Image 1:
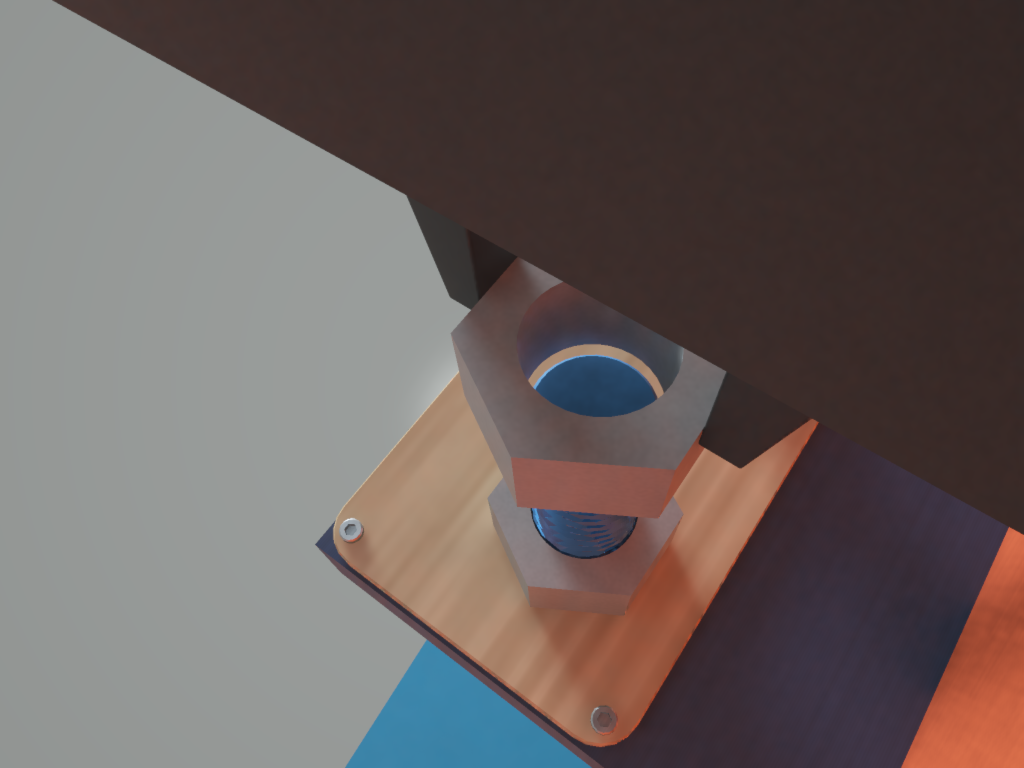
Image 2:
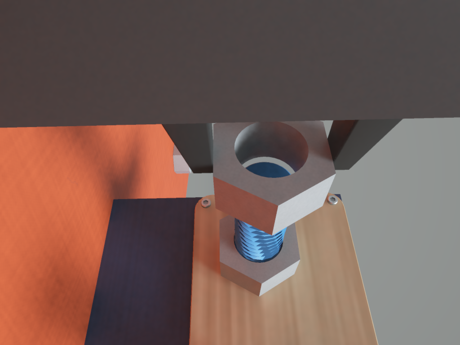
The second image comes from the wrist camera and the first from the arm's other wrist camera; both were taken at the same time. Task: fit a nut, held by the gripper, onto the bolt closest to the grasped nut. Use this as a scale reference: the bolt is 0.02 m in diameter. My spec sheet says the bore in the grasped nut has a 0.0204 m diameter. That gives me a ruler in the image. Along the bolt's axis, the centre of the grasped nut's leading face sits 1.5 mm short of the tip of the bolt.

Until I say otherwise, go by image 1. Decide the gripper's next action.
It's lined up and straight, so push it straight on.
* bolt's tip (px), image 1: [593, 410]
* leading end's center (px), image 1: [593, 405]
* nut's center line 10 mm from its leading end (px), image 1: [596, 370]
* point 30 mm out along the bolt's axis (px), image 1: [605, 287]
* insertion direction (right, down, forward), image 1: [0.05, 0.48, 0.88]
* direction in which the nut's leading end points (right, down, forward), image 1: [0.05, 0.48, 0.88]
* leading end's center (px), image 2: [266, 182]
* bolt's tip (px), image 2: [265, 184]
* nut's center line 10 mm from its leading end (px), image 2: [269, 162]
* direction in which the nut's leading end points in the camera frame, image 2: [0.01, 0.58, 0.81]
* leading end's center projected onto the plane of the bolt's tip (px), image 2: [266, 184]
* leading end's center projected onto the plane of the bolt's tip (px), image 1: [593, 410]
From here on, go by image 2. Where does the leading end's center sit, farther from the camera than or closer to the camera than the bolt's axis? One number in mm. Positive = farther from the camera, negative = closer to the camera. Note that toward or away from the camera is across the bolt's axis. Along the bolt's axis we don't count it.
0.0
